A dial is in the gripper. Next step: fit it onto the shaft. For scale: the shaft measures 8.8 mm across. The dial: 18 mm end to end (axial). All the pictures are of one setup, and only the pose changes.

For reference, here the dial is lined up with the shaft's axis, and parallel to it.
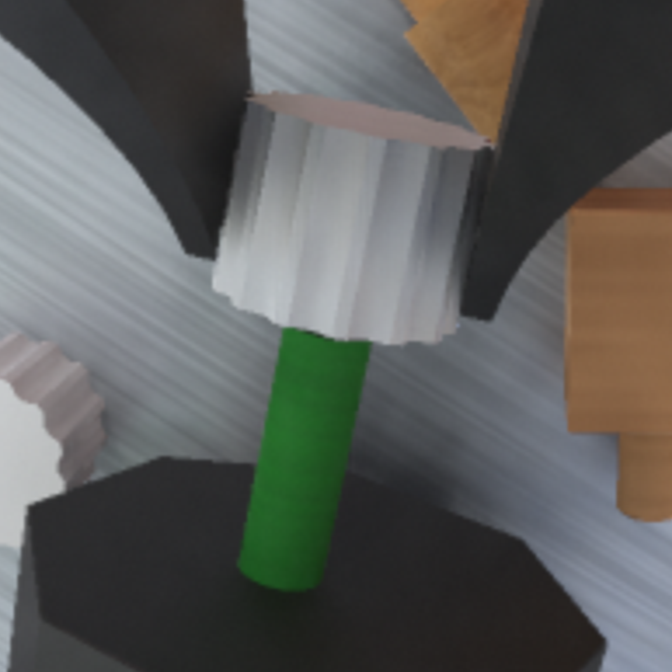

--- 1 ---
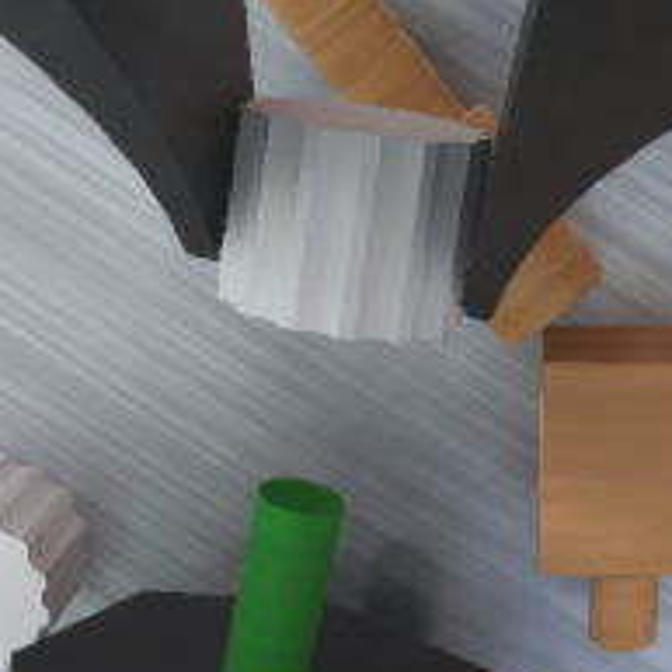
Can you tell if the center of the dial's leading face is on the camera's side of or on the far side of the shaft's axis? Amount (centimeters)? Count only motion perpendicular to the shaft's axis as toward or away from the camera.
far side, 0.20 cm

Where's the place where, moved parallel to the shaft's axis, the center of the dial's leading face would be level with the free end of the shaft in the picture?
(302, 488)

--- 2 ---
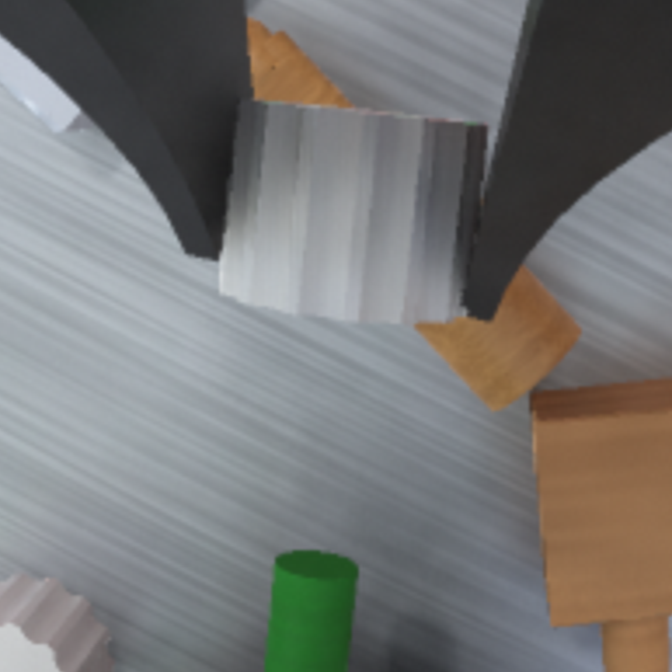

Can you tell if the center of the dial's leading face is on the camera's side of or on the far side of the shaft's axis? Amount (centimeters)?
camera's side, 0.48 cm

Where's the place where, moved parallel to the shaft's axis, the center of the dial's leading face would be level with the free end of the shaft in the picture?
(313, 579)

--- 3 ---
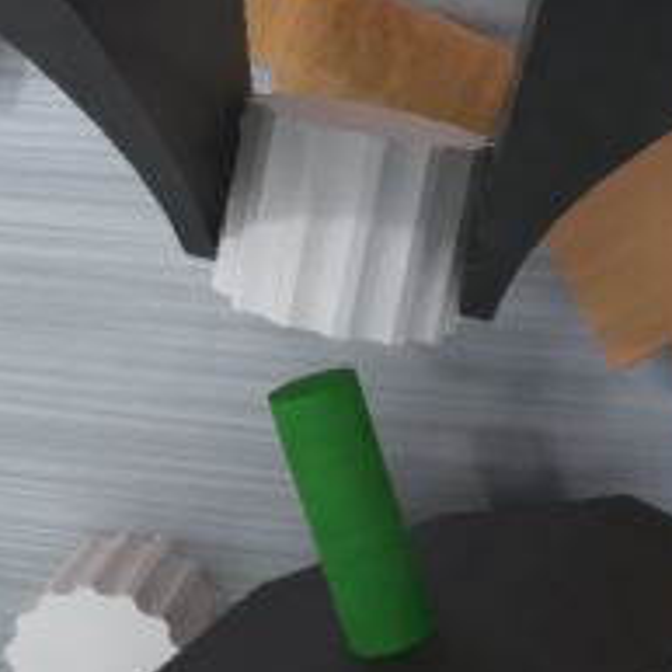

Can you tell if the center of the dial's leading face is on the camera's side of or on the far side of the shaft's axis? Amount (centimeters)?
far side, 0.49 cm

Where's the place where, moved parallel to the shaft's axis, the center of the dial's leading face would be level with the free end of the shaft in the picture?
(351, 360)

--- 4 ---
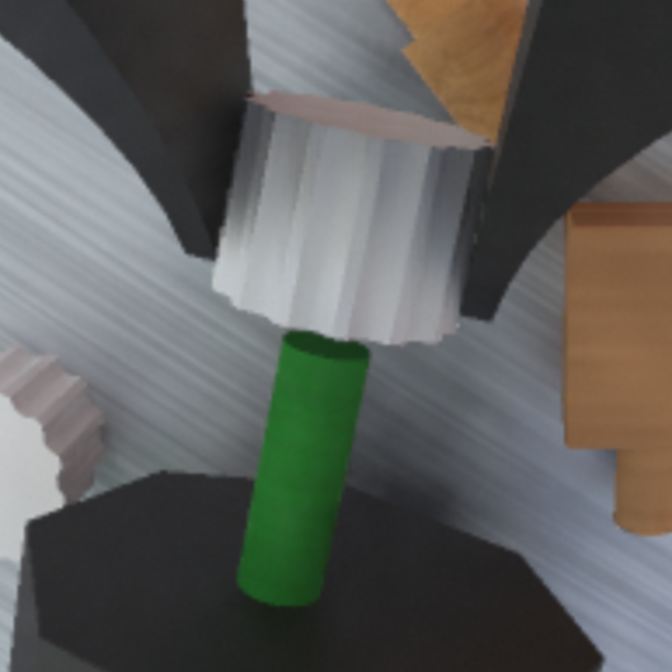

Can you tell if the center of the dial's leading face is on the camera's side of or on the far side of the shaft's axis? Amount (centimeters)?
0.00 cm

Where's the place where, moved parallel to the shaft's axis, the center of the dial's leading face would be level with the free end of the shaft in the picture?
(325, 344)

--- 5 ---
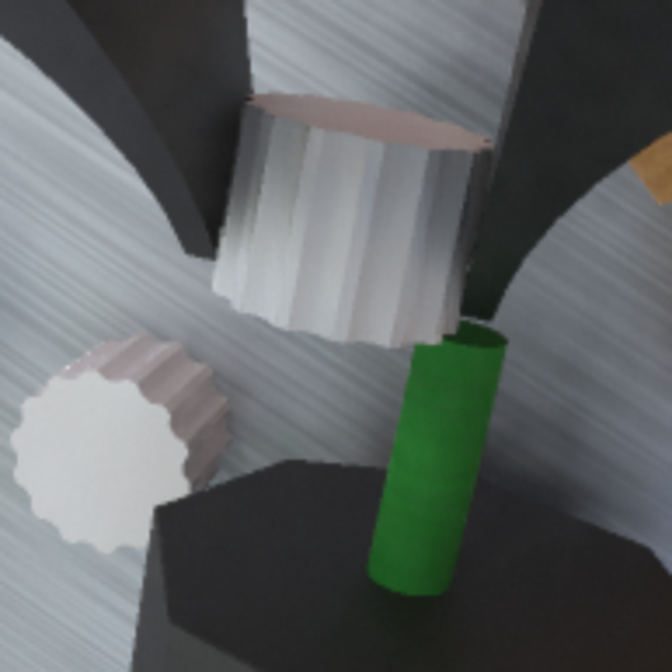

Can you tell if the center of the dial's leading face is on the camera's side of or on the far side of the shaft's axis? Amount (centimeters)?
far side, 0.01 cm

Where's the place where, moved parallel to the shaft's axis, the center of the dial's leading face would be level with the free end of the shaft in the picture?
(334, 305)

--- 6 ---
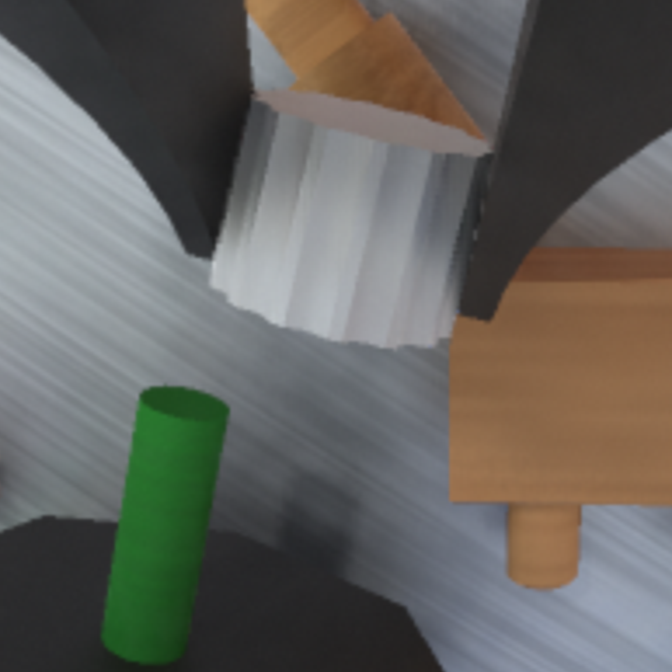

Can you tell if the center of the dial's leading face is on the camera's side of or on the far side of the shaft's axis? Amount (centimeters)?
far side, 0.48 cm

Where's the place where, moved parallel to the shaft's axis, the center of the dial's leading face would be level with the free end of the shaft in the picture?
(308, 409)

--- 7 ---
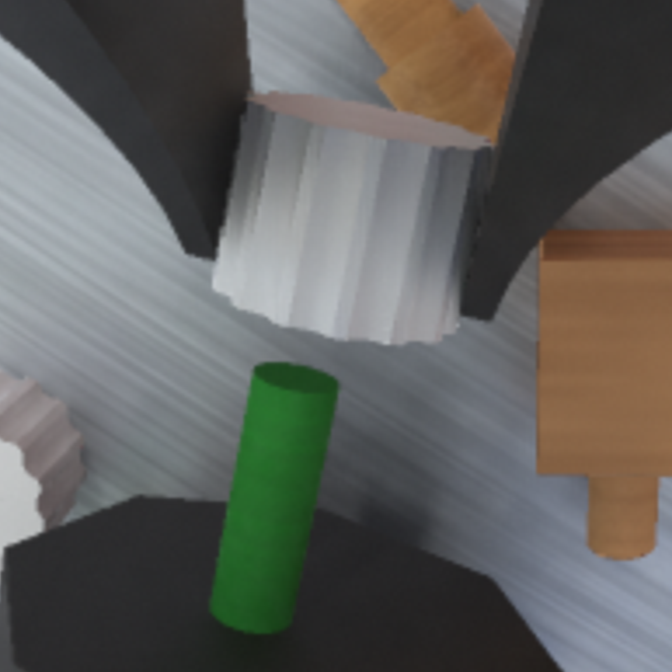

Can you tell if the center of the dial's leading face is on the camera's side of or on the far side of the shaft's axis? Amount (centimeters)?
camera's side, 0.09 cm

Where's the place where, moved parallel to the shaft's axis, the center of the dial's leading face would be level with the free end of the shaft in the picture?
(317, 384)
